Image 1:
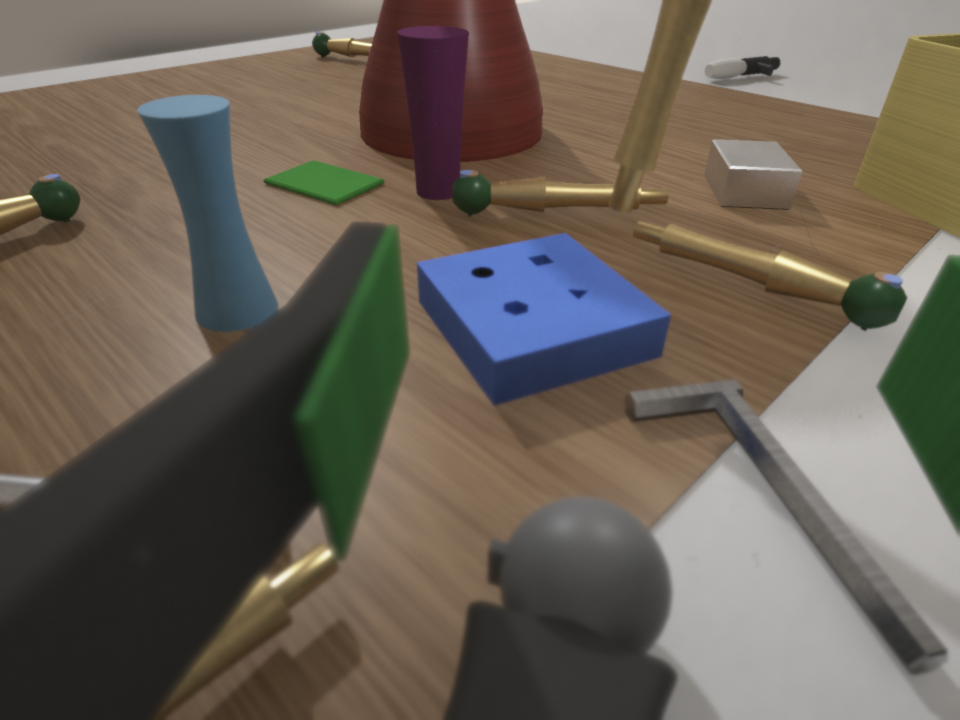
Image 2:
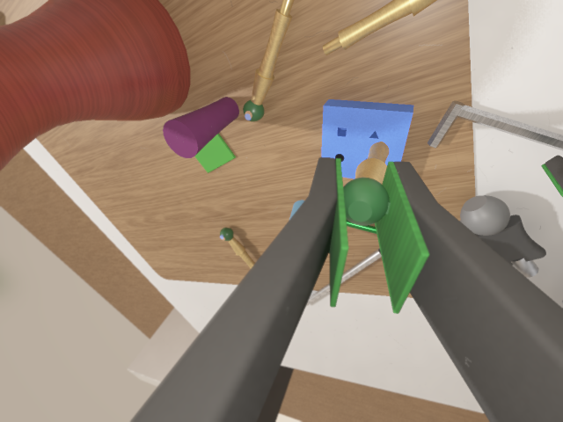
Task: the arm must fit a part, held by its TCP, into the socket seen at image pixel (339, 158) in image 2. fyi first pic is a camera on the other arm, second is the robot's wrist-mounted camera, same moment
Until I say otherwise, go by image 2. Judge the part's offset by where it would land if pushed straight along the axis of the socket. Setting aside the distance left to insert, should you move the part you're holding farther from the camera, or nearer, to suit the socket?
Farther
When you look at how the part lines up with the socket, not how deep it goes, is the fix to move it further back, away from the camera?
Yes
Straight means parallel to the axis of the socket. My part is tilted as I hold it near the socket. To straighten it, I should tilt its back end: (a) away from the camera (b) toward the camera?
a
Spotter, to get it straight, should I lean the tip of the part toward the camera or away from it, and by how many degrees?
Toward the camera, 11°
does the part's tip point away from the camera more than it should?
yes
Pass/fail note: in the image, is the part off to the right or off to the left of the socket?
Off to the right
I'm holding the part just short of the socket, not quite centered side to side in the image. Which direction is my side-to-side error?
Rightward.
